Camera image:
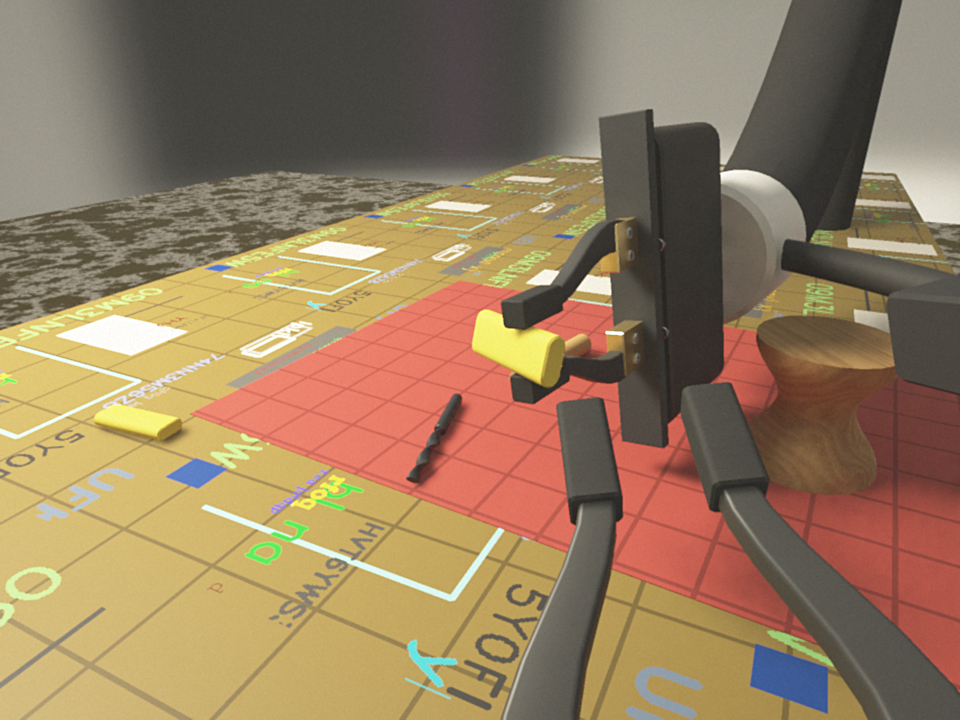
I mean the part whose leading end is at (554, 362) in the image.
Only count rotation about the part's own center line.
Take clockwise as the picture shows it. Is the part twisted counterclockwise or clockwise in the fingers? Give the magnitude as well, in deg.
clockwise, 19 degrees
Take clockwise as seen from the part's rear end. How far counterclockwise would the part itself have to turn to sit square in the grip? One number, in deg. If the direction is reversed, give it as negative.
-19
